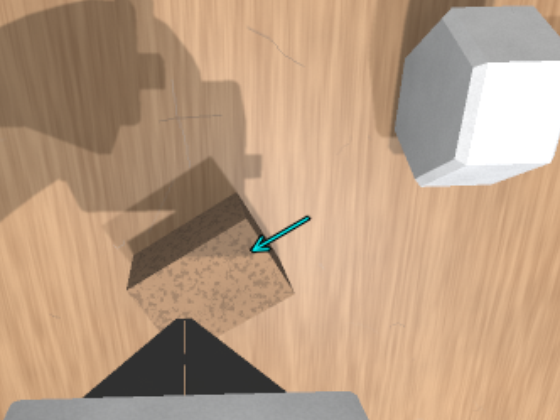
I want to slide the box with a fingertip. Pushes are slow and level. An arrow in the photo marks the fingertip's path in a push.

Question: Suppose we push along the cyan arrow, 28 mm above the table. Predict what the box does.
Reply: It slides along with almost no turn.
